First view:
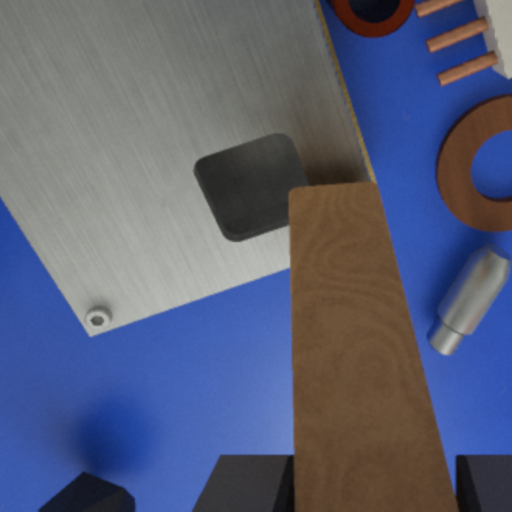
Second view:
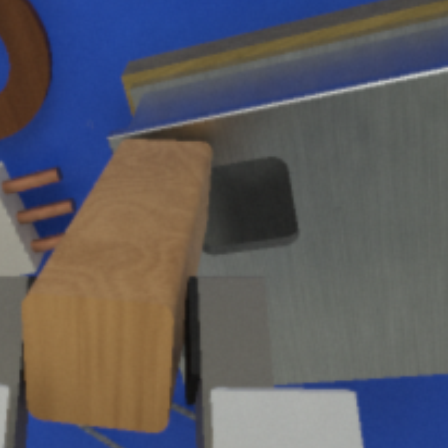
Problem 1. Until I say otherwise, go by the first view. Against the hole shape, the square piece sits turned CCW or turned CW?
CW
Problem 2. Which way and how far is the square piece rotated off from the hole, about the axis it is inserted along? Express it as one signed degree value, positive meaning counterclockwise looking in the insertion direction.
-15°
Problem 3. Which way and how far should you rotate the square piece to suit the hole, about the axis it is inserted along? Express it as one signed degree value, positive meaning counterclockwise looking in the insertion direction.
+15°
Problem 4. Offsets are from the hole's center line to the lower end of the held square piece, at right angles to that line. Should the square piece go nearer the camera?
Yes
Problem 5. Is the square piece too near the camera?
No
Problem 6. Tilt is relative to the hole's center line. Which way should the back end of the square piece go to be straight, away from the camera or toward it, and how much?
Toward the camera, 11 degrees.
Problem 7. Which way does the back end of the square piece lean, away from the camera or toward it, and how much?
Away from the camera, 11 degrees.
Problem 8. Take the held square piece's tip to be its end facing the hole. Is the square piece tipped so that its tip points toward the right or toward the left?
Its tip points toward the right.
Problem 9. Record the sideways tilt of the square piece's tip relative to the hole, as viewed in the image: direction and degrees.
Right, 2°
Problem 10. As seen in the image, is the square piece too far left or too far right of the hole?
Too far right
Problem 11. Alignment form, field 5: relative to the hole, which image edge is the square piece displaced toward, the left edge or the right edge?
Right edge
